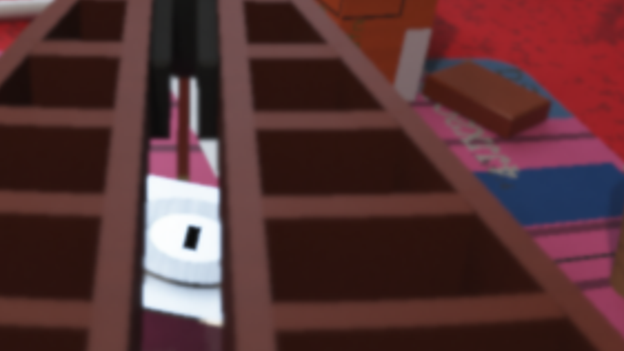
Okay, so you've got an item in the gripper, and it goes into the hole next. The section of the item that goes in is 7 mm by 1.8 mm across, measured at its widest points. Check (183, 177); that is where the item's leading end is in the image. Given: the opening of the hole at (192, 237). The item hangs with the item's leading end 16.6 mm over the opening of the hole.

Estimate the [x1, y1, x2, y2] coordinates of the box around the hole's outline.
[180, 223, 203, 252]
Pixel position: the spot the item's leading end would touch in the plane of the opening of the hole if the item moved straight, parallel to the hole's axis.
(167, 269)
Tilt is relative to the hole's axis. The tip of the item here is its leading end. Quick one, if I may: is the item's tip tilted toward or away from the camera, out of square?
Away
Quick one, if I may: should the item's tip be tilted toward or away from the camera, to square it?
Toward
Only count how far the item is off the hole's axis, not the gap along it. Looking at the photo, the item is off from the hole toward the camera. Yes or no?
Yes
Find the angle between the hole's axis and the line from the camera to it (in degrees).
56°
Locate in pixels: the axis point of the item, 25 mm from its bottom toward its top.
(184, 32)
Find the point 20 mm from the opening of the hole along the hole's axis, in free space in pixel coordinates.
(210, 130)
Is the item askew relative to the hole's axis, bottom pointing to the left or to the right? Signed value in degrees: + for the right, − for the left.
7
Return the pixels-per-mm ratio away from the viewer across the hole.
3.4
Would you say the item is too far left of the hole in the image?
Yes
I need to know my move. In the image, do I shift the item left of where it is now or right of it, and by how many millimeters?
Right of it, 3 mm
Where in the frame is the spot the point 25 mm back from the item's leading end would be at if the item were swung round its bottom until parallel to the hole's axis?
(208, 22)
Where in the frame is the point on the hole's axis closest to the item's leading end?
(207, 149)
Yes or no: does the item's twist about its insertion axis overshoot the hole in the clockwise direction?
No
